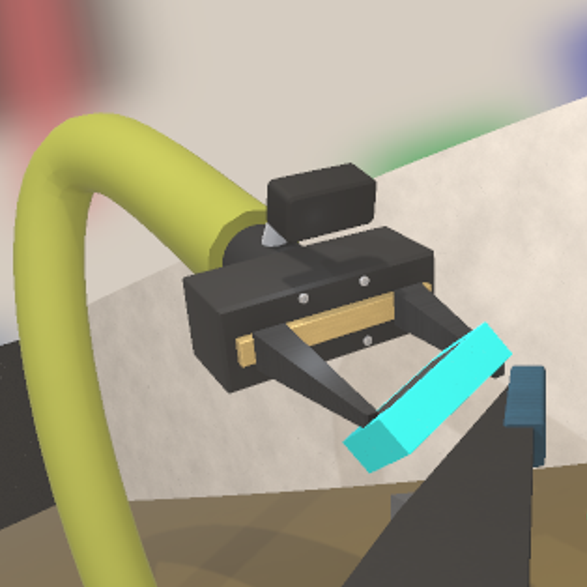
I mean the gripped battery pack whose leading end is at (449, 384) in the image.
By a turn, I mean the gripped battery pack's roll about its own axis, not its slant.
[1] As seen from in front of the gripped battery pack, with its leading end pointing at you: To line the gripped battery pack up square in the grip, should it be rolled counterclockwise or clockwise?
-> Clockwise
